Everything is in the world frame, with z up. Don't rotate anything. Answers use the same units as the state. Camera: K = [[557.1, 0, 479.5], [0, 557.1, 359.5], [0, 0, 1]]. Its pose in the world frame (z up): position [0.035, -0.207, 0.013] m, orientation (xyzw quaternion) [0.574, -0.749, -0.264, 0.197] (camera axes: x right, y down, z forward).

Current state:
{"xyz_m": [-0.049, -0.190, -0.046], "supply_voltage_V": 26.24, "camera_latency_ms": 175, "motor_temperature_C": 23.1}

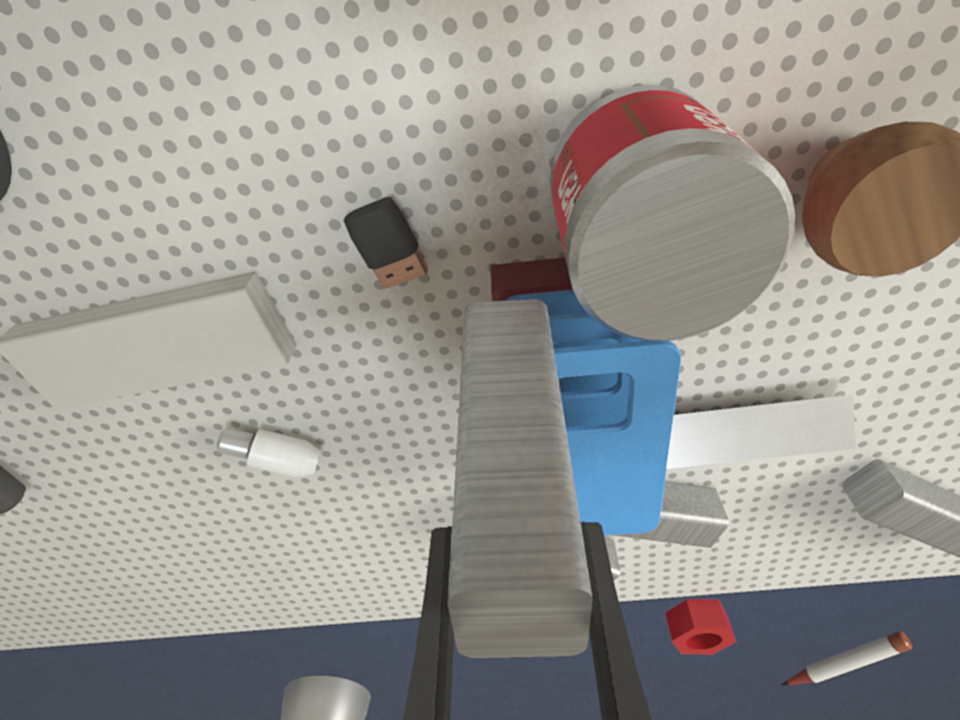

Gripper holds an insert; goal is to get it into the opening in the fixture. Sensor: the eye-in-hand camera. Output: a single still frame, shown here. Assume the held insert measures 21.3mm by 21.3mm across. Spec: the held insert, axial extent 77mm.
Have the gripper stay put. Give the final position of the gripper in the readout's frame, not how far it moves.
[-0.049, -0.190, -0.046]
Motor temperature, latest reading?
23.1 C
